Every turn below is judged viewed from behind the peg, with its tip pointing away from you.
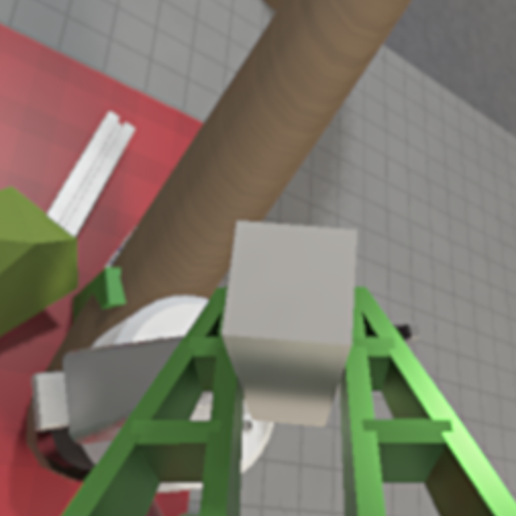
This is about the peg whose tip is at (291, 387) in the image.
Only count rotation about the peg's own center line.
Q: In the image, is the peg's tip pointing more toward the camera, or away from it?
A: away
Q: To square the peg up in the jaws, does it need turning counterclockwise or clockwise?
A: counterclockwise
